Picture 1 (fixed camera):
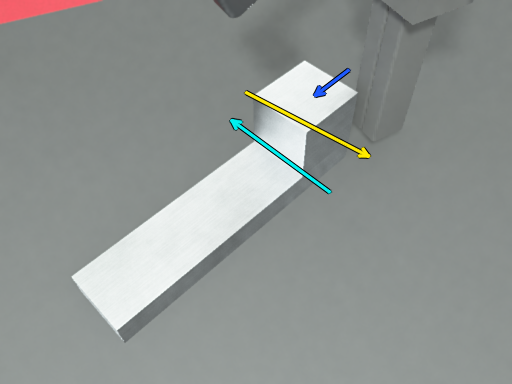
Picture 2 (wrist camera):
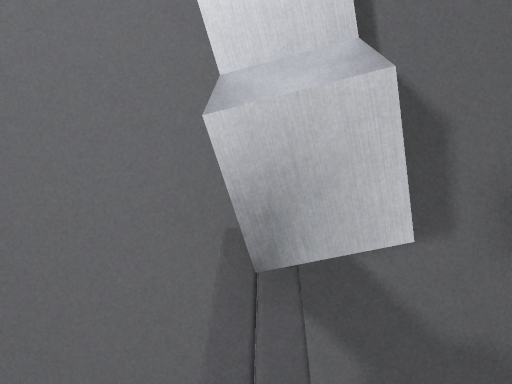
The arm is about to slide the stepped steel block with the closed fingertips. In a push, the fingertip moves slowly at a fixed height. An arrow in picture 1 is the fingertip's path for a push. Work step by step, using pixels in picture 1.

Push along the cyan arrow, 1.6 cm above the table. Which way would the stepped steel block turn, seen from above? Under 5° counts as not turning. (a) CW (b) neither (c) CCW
Center of mass: [252, 177]
Path: [329, 191] to [231, 120]
Looking along the push, its line passes 2.3 cm right of the center of mass.
Pushing on the right turns it counterclockwise.
Answer: c
